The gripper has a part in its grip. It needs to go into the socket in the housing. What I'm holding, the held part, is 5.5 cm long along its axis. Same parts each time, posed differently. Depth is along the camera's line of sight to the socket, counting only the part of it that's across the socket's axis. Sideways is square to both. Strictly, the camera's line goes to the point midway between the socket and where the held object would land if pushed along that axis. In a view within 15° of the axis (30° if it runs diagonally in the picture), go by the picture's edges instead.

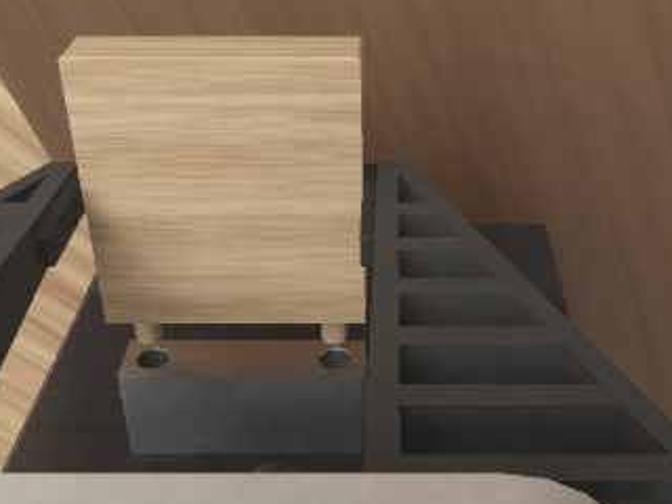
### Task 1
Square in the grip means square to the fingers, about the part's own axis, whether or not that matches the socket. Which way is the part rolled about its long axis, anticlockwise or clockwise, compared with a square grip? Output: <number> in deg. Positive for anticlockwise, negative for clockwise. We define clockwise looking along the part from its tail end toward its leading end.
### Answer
0

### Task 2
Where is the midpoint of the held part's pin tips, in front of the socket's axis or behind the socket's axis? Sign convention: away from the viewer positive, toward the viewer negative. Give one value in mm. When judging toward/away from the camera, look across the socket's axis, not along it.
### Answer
0

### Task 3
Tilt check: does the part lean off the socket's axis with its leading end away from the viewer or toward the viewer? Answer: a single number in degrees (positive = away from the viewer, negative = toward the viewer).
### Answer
0

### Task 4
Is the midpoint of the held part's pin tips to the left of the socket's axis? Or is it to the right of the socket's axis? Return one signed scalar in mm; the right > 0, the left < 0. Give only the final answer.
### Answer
0

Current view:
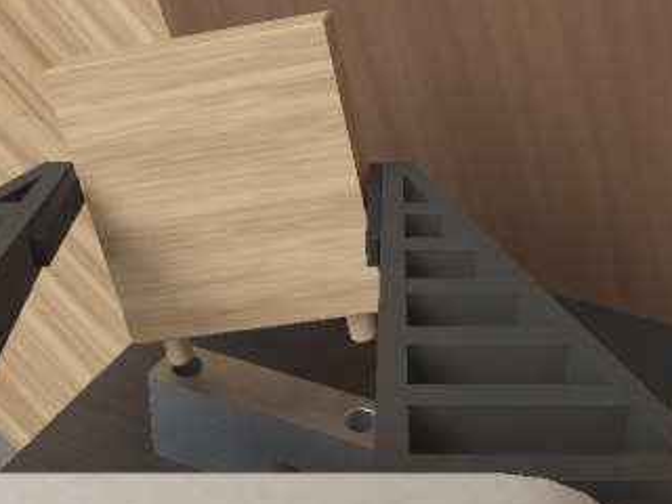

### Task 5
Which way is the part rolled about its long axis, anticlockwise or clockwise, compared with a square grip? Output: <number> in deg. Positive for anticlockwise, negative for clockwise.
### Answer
-5

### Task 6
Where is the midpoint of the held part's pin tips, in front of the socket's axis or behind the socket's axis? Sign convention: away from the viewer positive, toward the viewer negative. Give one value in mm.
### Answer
5

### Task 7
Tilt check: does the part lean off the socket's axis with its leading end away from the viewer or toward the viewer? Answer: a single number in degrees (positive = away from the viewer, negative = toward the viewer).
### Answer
-10

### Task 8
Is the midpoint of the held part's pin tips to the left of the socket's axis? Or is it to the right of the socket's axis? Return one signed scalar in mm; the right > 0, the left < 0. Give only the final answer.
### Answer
0

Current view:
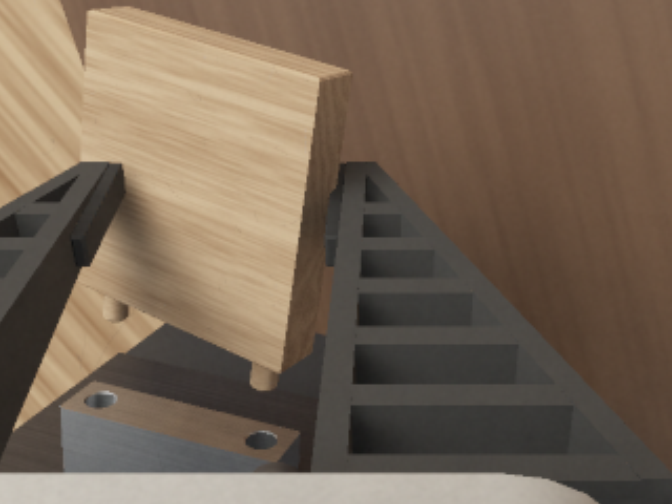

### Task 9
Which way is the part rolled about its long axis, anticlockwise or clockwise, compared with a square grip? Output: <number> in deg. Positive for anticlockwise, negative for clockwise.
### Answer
-29

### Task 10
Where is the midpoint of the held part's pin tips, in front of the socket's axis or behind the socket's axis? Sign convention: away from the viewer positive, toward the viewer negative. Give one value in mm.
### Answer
-3

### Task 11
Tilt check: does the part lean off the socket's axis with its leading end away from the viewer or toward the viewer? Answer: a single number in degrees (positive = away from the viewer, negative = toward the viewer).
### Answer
3

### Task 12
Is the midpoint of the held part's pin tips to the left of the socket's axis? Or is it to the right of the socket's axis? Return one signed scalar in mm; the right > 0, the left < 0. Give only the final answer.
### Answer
1

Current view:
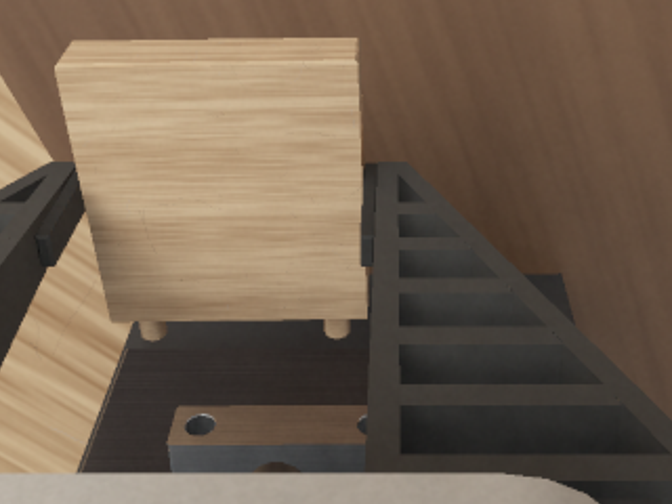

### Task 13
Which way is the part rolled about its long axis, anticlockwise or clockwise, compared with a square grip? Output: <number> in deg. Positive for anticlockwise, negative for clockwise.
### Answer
0

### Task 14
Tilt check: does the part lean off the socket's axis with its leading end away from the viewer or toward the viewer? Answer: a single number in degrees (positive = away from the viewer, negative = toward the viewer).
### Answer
3

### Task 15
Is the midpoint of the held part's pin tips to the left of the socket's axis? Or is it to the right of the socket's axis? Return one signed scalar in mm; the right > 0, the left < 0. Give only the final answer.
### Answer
-6

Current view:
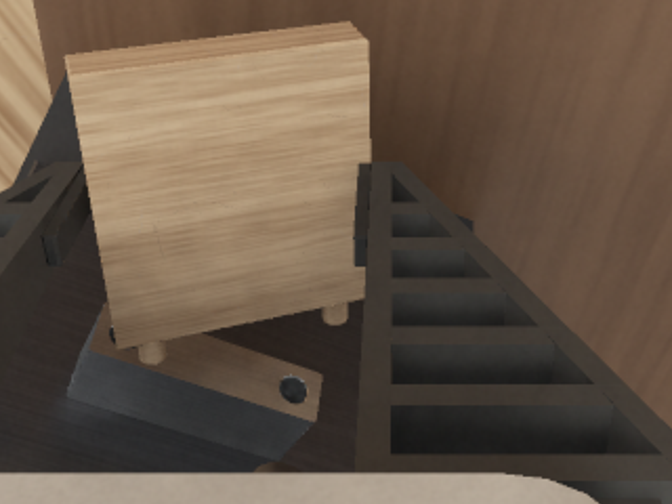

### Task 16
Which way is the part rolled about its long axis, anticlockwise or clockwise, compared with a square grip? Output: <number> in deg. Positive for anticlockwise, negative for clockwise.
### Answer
20

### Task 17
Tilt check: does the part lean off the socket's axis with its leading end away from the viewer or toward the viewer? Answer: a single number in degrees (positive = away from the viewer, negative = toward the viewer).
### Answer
-9

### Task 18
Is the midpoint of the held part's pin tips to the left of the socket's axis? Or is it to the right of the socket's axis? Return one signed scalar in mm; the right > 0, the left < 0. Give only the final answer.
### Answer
3

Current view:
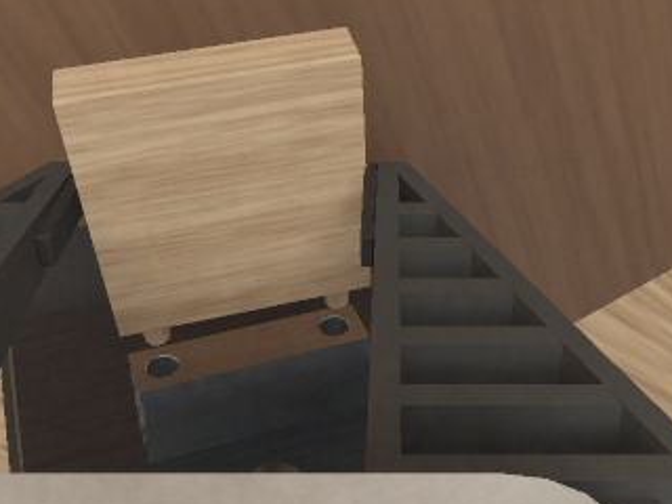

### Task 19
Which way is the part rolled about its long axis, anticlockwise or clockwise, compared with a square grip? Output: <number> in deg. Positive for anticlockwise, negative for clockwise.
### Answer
15

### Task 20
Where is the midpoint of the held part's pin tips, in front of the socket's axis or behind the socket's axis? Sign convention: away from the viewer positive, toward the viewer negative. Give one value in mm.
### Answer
0

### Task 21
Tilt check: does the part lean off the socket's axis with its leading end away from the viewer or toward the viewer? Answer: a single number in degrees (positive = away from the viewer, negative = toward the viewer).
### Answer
6

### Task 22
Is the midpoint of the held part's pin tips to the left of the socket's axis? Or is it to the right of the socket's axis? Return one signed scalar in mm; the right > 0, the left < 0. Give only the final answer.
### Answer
0
